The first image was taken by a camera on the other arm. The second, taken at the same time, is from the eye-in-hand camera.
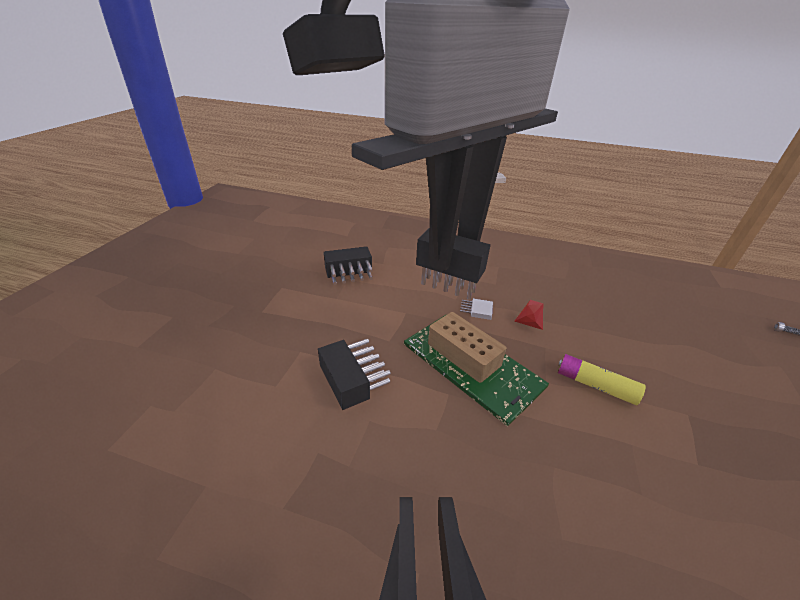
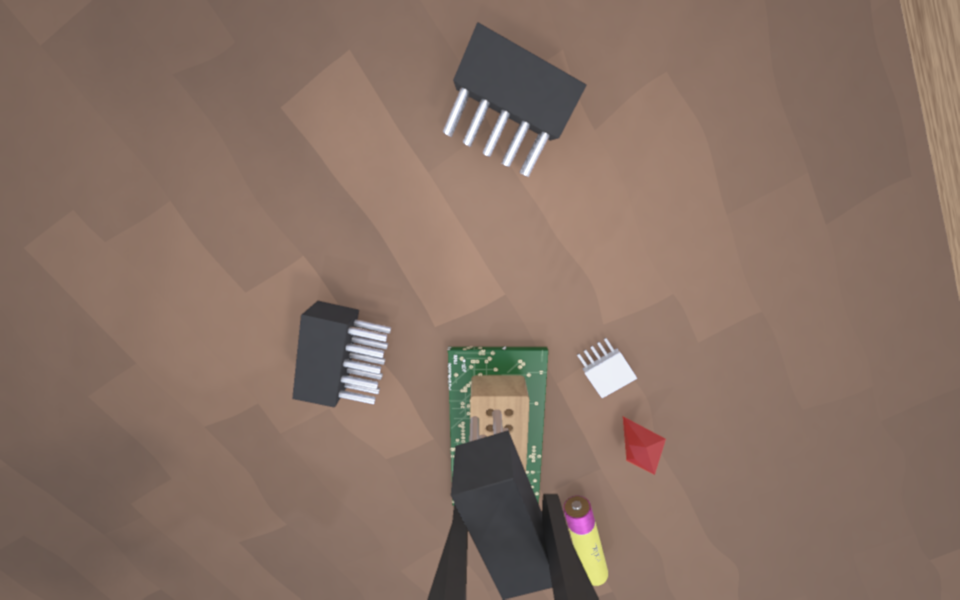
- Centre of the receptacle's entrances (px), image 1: [467, 336]
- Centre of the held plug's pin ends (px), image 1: [447, 287]
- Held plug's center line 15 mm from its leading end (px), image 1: [450, 268]
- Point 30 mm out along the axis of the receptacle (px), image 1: [473, 302]
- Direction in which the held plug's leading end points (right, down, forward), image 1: [-0.03, 0.78, 0.62]
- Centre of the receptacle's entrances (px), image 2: [499, 443]
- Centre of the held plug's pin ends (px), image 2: [501, 452]
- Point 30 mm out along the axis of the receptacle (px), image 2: [502, 499]
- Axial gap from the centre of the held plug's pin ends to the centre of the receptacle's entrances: 29.9 mm
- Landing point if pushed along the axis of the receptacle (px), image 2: [497, 402]
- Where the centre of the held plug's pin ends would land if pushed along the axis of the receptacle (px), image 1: [443, 321]

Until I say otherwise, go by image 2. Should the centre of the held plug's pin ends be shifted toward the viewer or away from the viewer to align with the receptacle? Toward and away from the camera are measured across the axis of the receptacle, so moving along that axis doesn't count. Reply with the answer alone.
Away

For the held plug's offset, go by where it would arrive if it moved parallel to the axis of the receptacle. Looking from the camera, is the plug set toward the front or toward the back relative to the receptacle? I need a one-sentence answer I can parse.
It is set toward the front.

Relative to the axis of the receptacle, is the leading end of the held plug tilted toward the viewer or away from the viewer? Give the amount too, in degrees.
0 degrees

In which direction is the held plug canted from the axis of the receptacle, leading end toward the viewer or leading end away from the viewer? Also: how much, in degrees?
0 degrees

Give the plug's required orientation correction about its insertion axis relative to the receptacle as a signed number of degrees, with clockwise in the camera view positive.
20°

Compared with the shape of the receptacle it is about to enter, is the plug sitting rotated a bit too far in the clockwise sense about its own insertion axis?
No

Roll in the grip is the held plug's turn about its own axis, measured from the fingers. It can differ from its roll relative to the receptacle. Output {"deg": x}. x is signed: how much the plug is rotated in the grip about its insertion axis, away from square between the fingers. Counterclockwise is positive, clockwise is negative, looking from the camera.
{"deg": 20}

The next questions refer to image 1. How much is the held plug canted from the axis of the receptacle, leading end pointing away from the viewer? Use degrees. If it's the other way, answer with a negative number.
0
